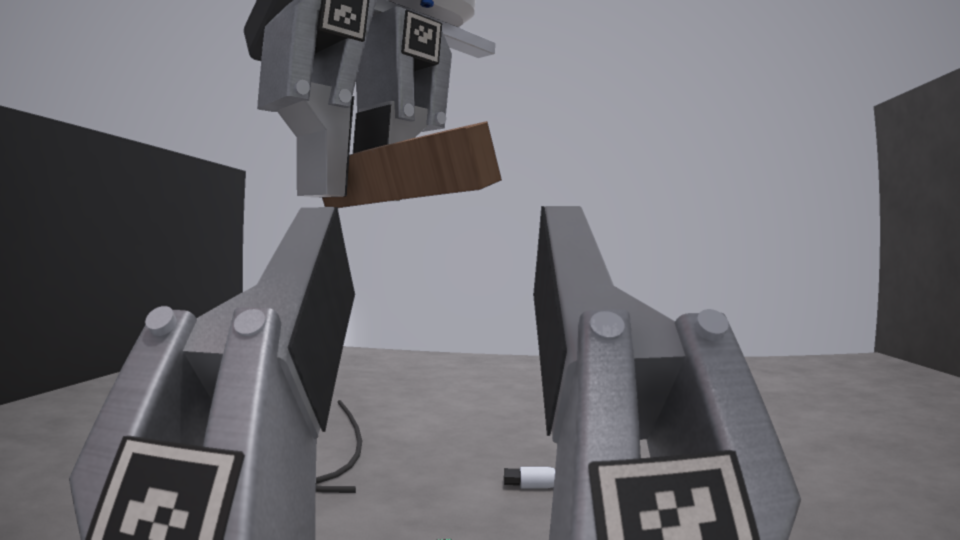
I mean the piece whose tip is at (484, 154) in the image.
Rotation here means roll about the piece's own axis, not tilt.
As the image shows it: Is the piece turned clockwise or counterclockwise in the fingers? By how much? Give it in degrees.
Counterclockwise, 21.6°

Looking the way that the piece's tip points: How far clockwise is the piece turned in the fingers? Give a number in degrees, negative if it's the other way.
21.6
